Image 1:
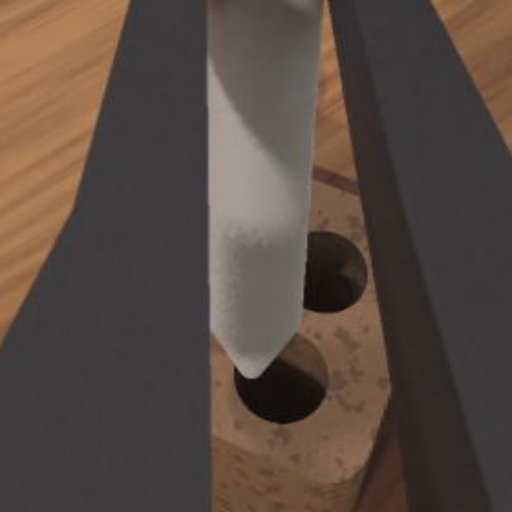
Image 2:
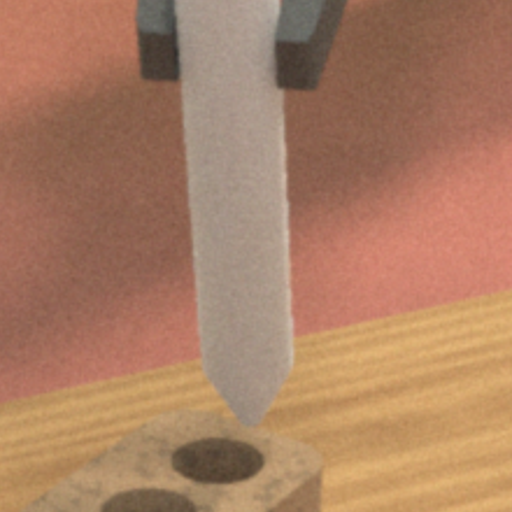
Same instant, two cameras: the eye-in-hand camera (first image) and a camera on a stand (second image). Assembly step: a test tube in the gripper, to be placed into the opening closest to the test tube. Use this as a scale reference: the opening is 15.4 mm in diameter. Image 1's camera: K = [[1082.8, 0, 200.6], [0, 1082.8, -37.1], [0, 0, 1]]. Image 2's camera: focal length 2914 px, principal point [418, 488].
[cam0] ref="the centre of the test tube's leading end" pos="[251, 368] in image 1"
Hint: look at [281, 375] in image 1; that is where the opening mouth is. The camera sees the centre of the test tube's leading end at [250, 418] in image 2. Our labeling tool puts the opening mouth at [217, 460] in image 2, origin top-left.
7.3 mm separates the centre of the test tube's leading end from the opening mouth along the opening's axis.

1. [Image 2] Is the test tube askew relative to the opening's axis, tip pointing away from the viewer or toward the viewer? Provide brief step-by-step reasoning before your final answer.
If it were straight, the test tube would be seen about 61° from end-on
It's seen about 45° from end-on
Its top leans 61 - 45 = 16° toward the viewer, so its tip points away from the viewer
So: away
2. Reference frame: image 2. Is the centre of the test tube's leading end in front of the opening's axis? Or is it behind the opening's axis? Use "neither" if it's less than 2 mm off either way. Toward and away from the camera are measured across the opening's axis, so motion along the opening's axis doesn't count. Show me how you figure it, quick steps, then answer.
Image 2: tip at [250, 418], opening at [217, 460]
Image 1: tip at [251, 368], opening at [281, 375]
Let g be the gap along the axis, d the offset away from image 2's camera, and s the offset to the right in image 2
s ≈ 5.2 mm
In image 2 it looks 6.8 mm out along the axis: 0.87 g + 0.5 d = 6.8
In image 1 it looks 0.3 mm out along the axis: 0.36 g - 0.89 d - 0.27 s = 0.3
Solving: g = 7.2 mm, d = 1.0 mm
So: neither
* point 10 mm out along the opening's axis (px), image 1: [283, 350]
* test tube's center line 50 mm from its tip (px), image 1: [260, 118]
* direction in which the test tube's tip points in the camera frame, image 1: [0.00, 0.85, 0.52]
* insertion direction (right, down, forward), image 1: [0.01, 0.67, 0.74]
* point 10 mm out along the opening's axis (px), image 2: [218, 406]
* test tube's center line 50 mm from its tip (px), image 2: [237, 184]
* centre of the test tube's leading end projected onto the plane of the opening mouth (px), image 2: [249, 458]
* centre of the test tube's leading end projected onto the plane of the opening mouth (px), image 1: [250, 386]
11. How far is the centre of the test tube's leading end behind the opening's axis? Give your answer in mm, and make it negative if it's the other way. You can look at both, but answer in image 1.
-2.3
